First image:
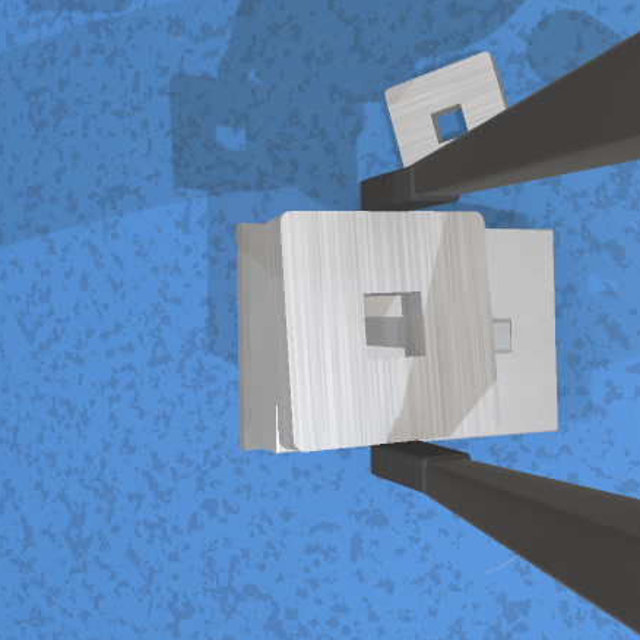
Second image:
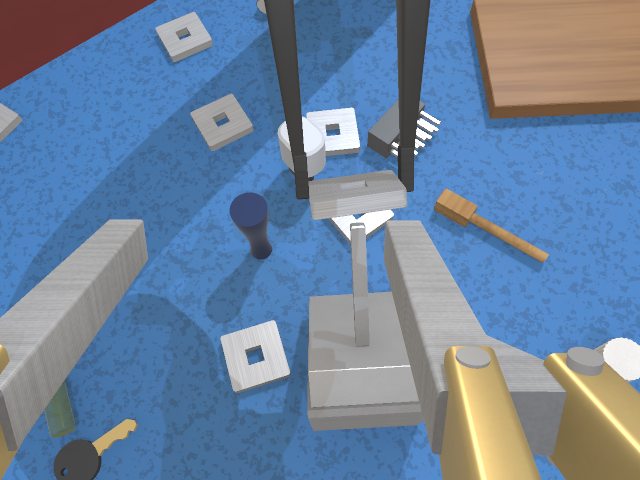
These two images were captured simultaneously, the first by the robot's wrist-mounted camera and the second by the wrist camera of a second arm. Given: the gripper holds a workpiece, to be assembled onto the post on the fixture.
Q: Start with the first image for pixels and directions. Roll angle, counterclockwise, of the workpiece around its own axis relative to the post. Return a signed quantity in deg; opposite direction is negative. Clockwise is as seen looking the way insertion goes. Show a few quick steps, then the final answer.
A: Across its leading end, its midline runs from [367, 218] to [383, 439]
Matched to the post, that would run from [369, 218] to [380, 439]
So it's rolled about 1° counterclockwise
=> +1

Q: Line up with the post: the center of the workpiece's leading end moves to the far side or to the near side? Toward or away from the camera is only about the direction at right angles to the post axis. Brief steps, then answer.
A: The first image: leading end at [375, 327], post at [499, 336]
The second image: leading end at [355, 201], post at [357, 224]
Let g be the gap along the axis, d the offset away from the first image's camera, and s the offset downward in the first image
s ≈ -0.7 mm
In the first image it looks -18.5 mm out along the axis: 0.56 g + 0.83 d = -18.5
In the second image it looks 8.5 mm out along the axis: 0.96 g + 0.29 d = 8.5
Solving: g = 19.6 mm, d = -35.5 mm
=> far side

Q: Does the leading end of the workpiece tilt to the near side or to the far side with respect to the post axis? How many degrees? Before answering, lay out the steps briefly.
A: If it were straight, the workpiece would be seen about 27° from end-on
It's seen about 26° from end-on
Its tail end leans 27 - 26 = 1° to the near side, so its leading end points to the far side
=> 1° to the far side

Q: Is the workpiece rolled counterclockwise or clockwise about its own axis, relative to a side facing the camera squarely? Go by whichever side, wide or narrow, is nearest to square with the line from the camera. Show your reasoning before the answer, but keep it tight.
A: Across its leading end, its midline runs from [367, 218] to [383, 439]
Square to the camera, that would run from [360, 218] to [390, 438]
So it's rolled about 4° clockwise
=> clockwise

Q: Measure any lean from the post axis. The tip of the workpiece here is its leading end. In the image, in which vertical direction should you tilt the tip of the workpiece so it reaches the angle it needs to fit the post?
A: Up

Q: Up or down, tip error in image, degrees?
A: Down 4°
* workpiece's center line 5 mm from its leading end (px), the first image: [390, 325]
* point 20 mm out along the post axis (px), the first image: [568, 339]
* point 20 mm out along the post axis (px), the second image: [355, 180]
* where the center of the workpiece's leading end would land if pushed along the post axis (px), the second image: [357, 251]
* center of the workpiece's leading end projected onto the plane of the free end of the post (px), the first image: [323, 325]
